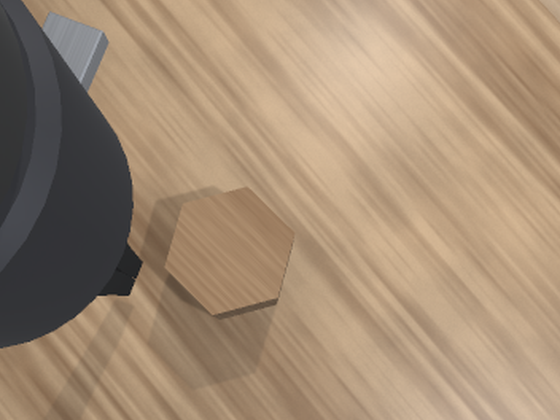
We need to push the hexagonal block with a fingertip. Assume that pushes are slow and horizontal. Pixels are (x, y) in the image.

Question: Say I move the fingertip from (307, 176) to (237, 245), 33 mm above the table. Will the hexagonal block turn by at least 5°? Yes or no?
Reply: No
